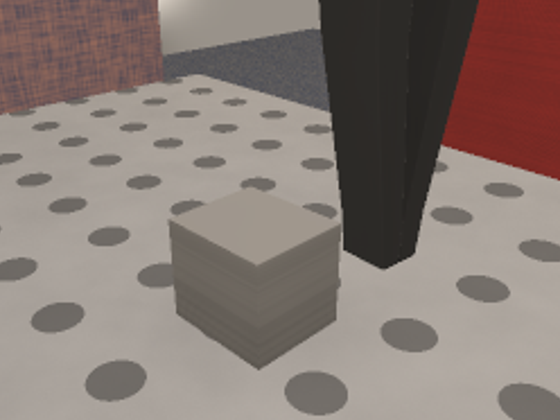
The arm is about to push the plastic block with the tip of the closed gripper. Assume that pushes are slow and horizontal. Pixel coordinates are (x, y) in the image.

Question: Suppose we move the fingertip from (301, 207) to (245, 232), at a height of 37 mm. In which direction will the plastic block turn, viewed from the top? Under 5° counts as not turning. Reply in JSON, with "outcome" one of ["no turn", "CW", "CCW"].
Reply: {"outcome": "CCW"}
